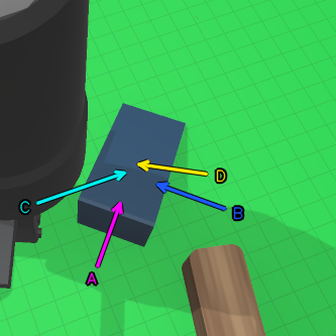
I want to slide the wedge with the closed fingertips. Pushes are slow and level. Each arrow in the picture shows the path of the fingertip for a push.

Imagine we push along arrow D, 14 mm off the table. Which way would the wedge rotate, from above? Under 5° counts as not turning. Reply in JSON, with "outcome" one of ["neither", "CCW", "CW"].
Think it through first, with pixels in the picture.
The push goes from (206, 173) to (139, 164).
In the picture, it goes mostly left.
The center of mass is at (128, 181).
The push's line passes above the center of mass.
Pushing left, above the center of mass, turns it counterclockwise.
Answer: {"outcome": "CCW"}
